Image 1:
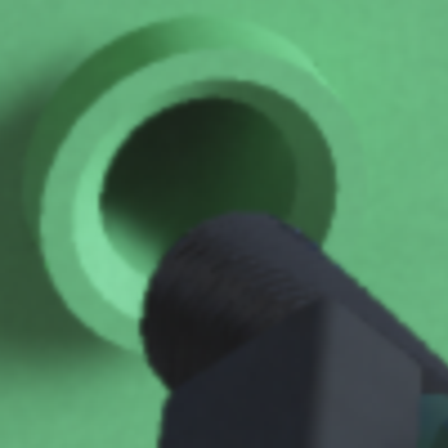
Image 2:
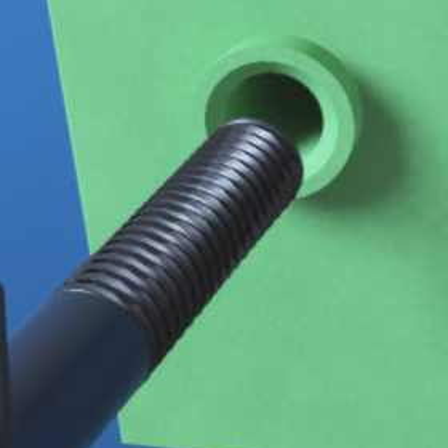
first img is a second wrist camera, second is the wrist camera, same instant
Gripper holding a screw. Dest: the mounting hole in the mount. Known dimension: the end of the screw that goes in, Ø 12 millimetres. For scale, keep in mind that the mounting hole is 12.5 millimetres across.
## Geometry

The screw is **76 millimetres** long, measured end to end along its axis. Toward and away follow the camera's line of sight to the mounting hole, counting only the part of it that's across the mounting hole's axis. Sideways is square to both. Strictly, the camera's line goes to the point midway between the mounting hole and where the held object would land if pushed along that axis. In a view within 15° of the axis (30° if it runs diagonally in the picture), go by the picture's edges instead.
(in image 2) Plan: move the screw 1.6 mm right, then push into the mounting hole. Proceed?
No. That move goes the wrong way. Tilt the screw's back end 8° right and 8° toward the top of the picture, pivoting on its tip. Shift the screw 1.6 mm left. Then slide it straight in.
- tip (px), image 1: x=237, y=311
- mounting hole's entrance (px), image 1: x=207, y=205
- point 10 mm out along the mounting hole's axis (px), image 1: x=249, y=275
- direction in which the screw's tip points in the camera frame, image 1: [-0.33, -0.06, 0.94]
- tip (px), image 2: x=256, y=161
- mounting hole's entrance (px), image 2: x=269, y=124
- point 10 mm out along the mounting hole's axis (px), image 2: x=248, y=151
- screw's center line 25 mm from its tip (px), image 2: x=157, y=271
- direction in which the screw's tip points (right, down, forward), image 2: [0.59, -0.44, 0.68]
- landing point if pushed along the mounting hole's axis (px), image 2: x=282, y=128
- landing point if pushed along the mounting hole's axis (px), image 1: x=187, y=223
